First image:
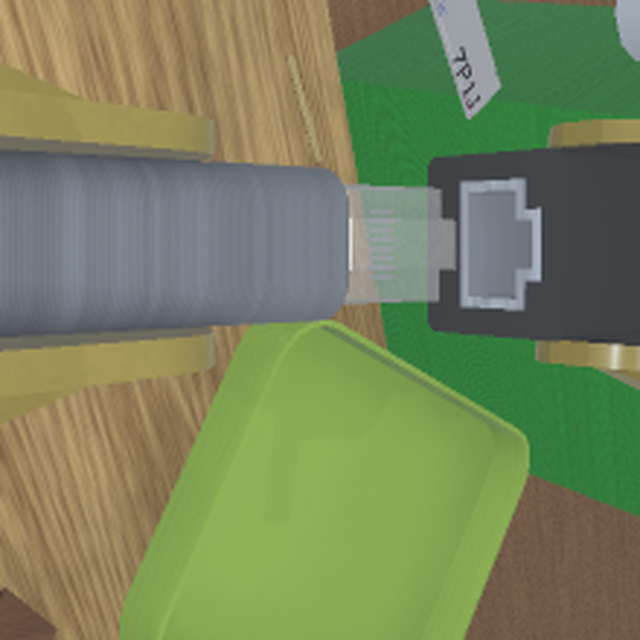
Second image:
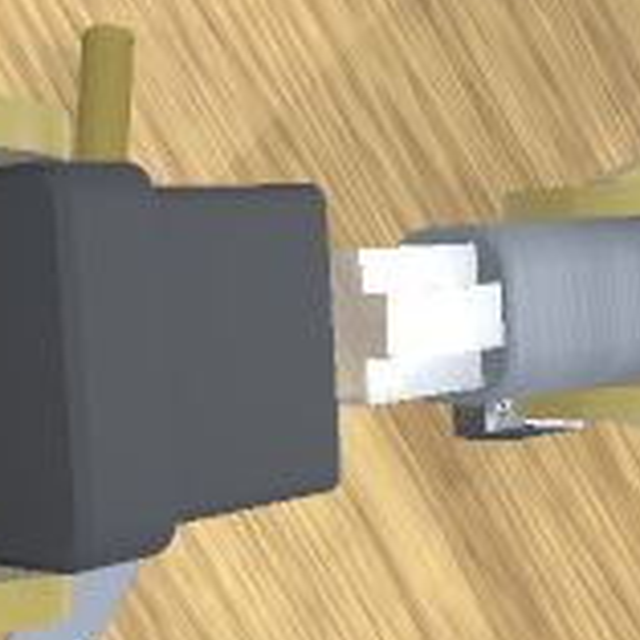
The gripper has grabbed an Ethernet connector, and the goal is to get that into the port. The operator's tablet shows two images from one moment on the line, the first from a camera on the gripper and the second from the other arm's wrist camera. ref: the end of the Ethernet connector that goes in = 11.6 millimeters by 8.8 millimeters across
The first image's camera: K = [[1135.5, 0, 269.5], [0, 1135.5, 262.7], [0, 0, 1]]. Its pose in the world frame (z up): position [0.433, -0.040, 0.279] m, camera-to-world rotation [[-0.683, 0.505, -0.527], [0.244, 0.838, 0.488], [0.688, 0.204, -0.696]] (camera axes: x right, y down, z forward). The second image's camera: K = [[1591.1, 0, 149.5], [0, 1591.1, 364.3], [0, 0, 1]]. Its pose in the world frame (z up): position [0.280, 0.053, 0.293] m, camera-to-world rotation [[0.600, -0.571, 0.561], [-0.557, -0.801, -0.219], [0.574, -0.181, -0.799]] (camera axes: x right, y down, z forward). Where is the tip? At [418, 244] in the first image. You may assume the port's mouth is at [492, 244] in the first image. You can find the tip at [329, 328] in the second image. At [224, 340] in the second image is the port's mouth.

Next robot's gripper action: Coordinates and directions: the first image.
It's lined up and straight, so guide it straight in.
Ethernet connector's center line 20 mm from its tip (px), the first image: [270, 244]
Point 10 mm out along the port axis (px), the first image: [429, 244]
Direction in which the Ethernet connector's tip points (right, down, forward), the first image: [0.79, -0.01, 0.61]
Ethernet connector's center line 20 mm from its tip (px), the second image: [482, 312]
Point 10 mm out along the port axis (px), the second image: [316, 330]
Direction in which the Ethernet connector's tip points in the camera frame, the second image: [-0.72, 0.09, -0.68]
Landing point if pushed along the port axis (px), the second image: [223, 340]
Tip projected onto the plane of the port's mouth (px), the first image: [491, 244]
